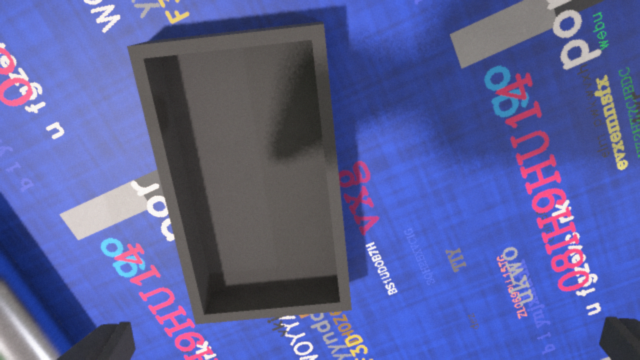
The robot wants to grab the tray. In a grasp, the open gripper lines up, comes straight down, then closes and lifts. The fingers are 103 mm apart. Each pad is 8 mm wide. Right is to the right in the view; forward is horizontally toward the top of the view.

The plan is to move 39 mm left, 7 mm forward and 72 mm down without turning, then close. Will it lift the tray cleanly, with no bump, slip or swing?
Yes

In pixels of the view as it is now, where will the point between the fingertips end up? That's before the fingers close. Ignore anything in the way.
(239, 183)

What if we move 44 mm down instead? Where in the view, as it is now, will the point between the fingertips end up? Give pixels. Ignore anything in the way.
(353, 236)

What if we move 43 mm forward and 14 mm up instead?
(385, 167)

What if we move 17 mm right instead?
(445, 332)
